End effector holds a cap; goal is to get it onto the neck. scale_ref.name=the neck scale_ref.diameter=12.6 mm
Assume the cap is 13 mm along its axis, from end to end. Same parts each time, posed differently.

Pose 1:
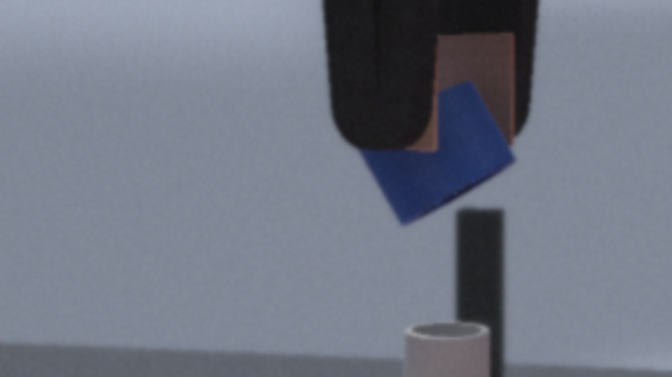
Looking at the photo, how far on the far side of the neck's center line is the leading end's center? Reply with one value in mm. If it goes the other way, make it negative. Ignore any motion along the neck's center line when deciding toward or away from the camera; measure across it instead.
-1

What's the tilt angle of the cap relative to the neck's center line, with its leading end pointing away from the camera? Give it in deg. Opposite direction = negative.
-8

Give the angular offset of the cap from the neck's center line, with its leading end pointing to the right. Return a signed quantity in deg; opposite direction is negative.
+30

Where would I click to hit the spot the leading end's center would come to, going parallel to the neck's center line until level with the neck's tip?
(459, 331)

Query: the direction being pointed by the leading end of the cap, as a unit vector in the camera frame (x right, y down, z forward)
[0.50, 0.87, -0.03]

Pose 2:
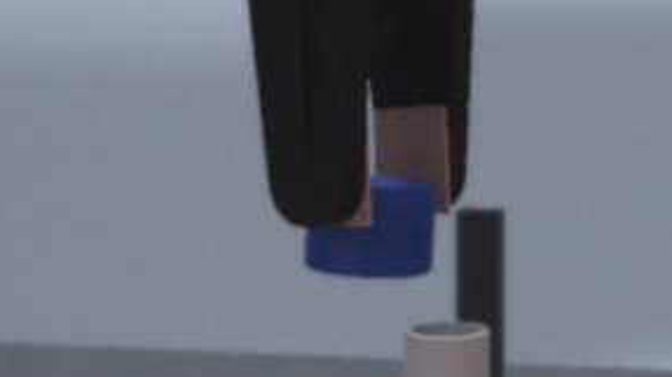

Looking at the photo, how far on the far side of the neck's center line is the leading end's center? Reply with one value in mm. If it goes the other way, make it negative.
+6

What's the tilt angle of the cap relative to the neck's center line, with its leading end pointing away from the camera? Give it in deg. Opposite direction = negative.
+2

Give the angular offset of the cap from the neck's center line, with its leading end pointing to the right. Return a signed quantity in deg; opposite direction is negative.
-3

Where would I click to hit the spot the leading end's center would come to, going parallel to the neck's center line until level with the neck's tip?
(368, 322)

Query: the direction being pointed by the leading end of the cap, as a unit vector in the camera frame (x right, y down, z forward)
[-0.07, 0.99, 0.12]
